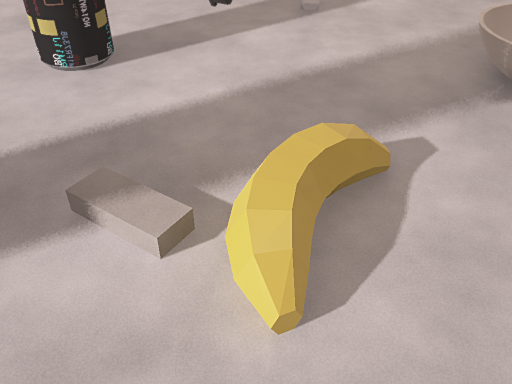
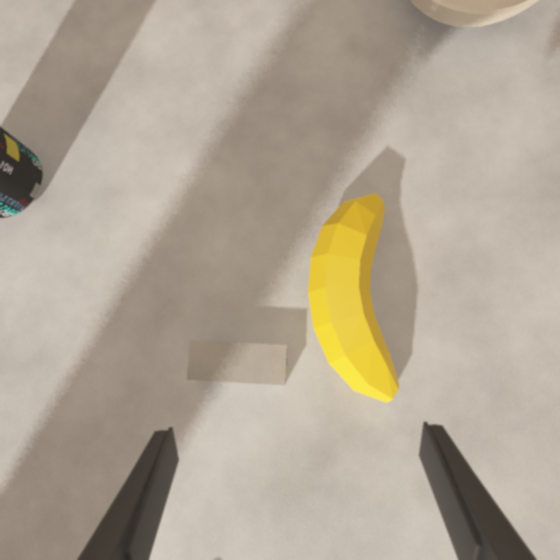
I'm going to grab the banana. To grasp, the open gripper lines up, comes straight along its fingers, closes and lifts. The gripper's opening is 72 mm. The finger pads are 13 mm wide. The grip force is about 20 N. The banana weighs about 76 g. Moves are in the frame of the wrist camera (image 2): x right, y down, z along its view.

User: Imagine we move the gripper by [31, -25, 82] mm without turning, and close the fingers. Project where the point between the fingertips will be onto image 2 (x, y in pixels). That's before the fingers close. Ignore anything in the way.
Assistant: [351, 323]

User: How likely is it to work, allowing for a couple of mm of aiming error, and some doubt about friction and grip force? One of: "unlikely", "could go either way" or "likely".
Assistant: unlikely

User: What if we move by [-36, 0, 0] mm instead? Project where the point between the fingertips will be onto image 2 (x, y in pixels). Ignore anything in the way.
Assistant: [174, 440]

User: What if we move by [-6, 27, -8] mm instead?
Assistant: [276, 552]
